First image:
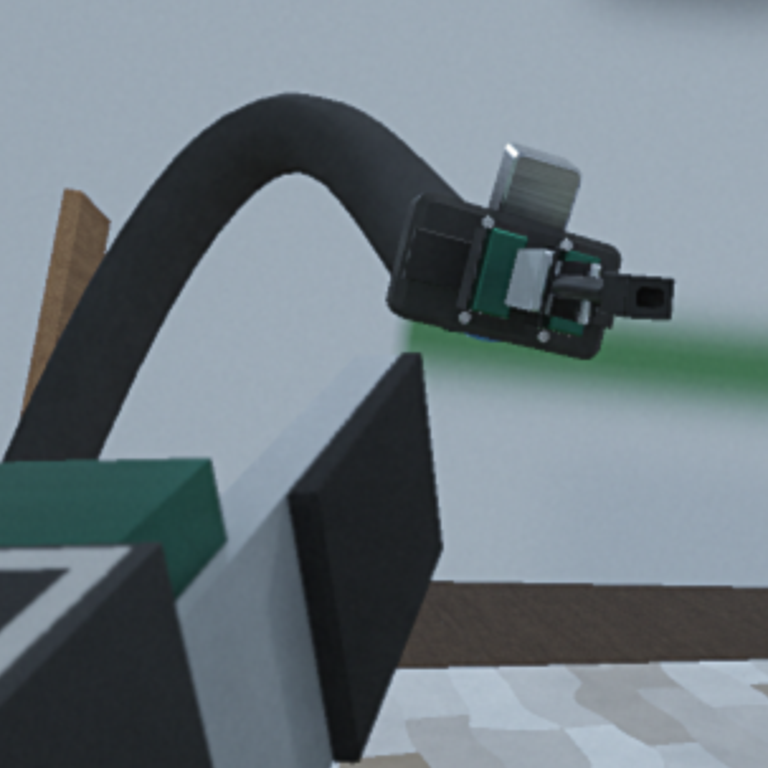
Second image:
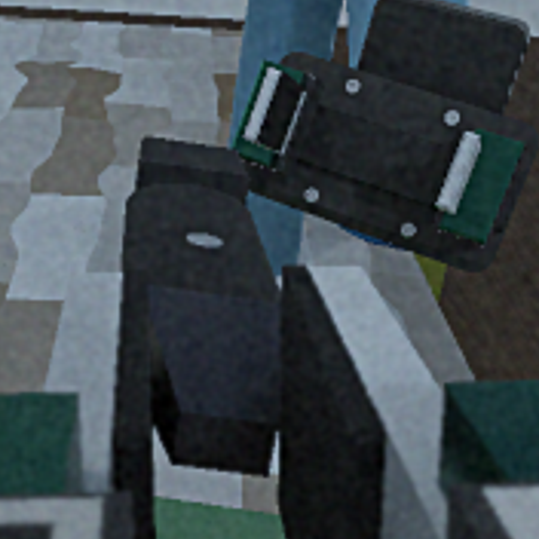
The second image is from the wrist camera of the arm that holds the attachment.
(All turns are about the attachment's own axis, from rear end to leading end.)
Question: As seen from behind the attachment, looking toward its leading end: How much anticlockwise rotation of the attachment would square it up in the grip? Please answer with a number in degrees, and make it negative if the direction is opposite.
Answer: 10.1
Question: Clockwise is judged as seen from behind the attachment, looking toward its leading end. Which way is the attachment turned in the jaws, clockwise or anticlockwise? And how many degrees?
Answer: Clockwise, 10.1 deg
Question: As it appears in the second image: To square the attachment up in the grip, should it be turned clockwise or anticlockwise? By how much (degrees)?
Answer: Anticlockwise, 10.1 deg
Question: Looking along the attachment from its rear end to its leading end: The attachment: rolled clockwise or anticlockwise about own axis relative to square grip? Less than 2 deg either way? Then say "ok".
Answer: Clockwise
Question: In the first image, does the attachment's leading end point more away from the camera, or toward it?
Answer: Toward
